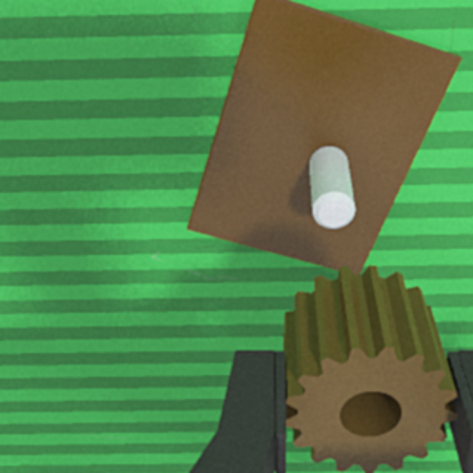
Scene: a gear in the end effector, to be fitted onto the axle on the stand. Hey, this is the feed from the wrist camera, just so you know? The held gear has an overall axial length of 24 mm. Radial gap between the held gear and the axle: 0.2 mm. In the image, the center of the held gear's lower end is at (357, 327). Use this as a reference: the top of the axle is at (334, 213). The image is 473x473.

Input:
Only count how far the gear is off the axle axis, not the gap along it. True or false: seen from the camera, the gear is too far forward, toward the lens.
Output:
False
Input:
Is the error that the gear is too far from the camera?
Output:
Yes
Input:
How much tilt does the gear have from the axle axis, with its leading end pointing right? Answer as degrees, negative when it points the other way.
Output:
-1
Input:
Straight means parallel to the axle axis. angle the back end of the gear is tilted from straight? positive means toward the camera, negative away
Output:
+2°
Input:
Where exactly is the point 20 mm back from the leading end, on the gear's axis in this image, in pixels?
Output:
(368, 398)
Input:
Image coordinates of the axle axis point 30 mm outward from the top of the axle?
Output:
(342, 287)
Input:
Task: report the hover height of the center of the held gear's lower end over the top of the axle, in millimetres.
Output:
42.3 mm
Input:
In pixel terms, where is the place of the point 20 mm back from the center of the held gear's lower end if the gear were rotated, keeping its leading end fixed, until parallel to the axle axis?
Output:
(367, 401)
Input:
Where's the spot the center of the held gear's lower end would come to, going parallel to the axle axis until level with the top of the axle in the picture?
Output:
(342, 215)
